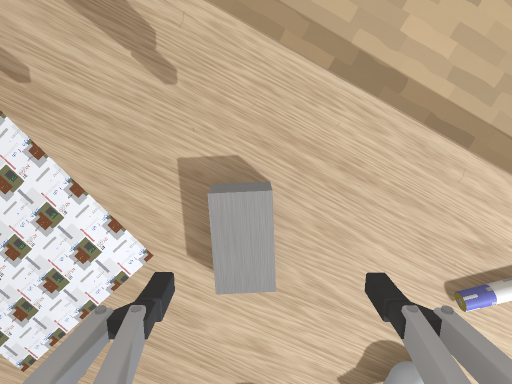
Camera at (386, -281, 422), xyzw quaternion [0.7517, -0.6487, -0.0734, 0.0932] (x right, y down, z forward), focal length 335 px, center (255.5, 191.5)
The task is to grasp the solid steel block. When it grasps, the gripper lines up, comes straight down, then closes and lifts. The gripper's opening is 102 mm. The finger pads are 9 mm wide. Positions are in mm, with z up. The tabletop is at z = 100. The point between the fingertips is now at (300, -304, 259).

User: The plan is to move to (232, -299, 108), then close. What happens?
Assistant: It swings in the fingers, since they grip too far from its center of mass.
